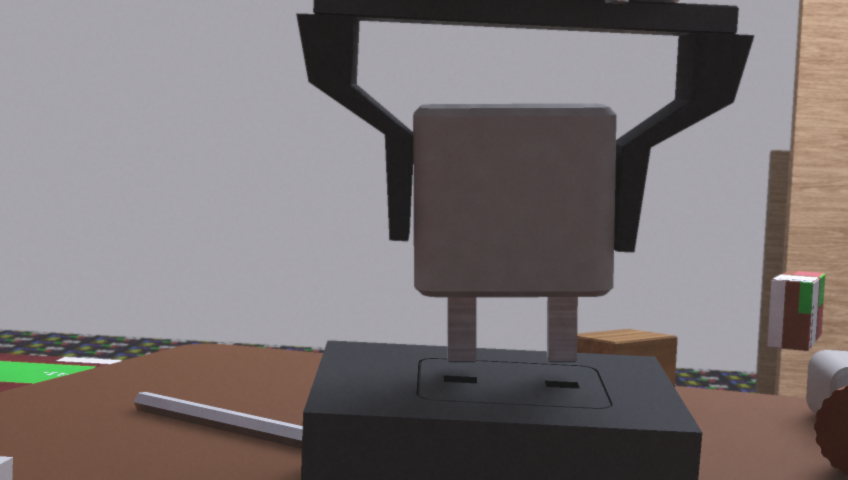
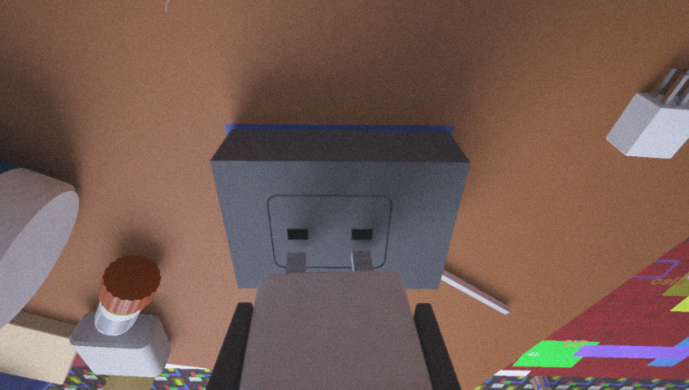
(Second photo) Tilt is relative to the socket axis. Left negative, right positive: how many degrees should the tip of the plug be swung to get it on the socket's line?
3.0°
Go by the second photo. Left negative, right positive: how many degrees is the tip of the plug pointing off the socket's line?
-3.0°
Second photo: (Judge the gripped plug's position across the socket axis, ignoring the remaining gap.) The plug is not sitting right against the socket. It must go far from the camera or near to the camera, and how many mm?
Near to the camera, by 7 mm.
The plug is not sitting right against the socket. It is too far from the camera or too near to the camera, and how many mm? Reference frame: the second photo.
Too far from the camera, by 7 mm.
